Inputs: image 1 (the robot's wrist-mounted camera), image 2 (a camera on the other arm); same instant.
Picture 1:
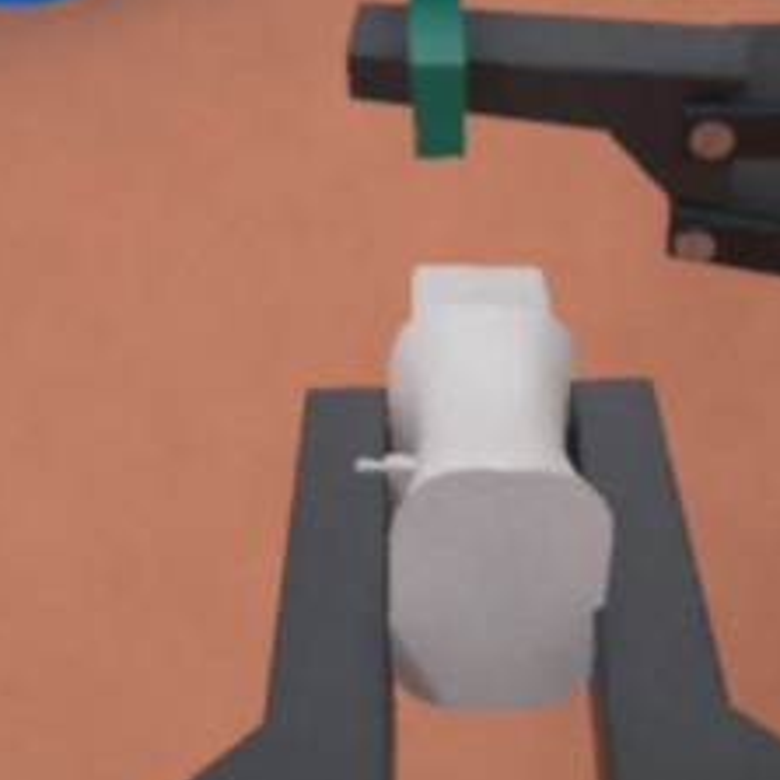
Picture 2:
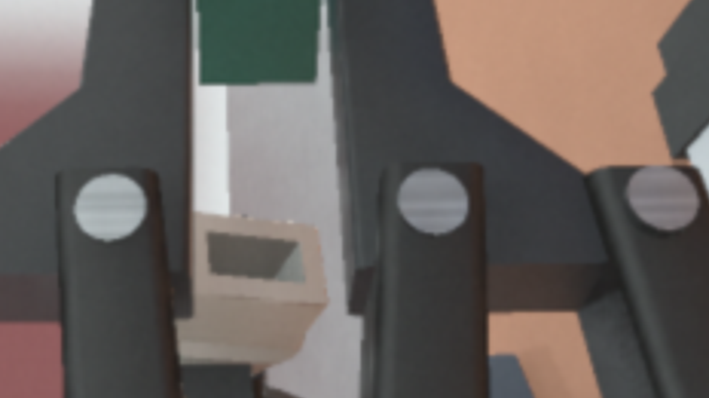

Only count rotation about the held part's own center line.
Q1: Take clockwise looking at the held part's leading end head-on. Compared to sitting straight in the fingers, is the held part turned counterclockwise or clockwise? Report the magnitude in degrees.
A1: 4.0° counterclockwise
